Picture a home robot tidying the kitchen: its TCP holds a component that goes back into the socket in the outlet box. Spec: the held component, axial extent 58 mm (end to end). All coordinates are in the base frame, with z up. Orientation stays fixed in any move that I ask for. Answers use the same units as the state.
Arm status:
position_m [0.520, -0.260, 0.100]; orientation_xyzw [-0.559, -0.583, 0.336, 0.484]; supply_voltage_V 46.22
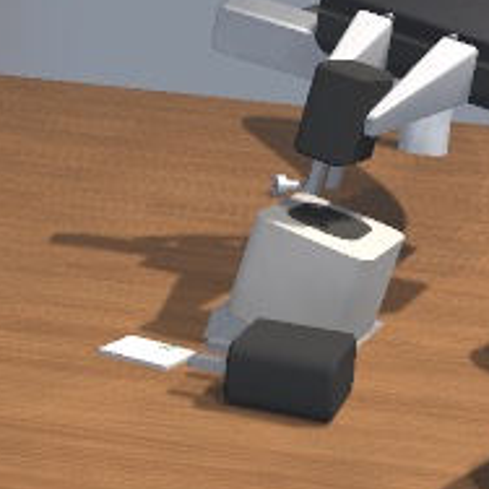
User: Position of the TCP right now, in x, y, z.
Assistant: [0.520, -0.260, 0.100]
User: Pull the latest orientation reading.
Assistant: [-0.559, -0.583, 0.336, 0.484]
